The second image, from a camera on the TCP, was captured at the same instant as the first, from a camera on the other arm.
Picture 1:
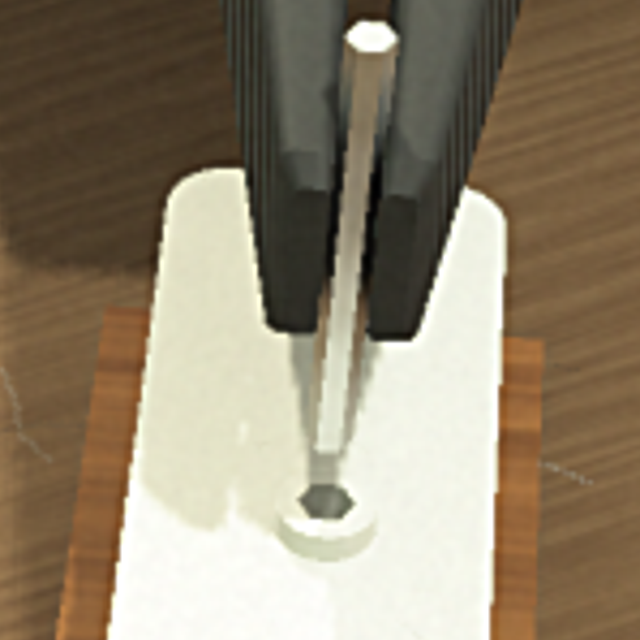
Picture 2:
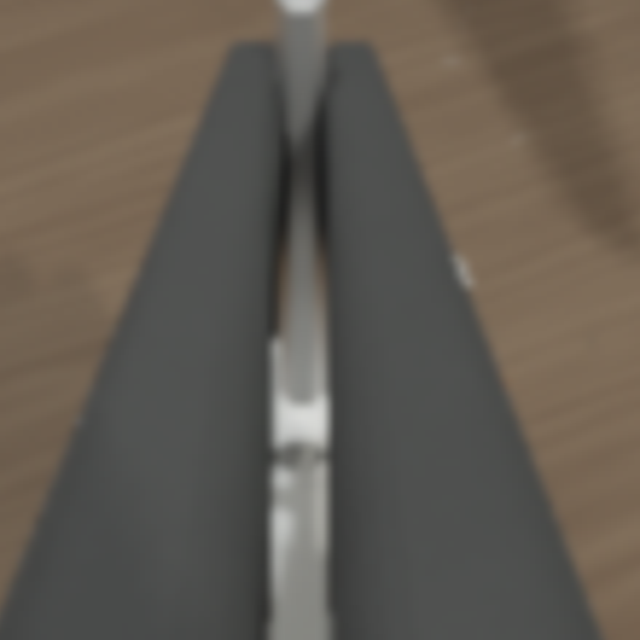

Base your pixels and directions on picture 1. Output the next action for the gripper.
It's lined up and straight, so guide it straight in.
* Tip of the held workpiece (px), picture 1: (328, 439)
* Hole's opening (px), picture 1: (326, 502)
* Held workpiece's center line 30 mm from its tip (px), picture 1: (368, 68)
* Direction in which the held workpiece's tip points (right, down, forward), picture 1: [0.02, 0.65, 0.76]
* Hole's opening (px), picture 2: (298, 455)
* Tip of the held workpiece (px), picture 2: (302, 395)
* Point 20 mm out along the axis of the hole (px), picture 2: (296, 229)
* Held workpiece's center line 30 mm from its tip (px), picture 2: (301, 27)
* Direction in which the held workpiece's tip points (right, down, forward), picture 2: [0.00, 0.84, 0.55]
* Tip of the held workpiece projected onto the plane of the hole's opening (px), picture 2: (303, 456)
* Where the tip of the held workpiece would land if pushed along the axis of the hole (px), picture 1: (322, 501)
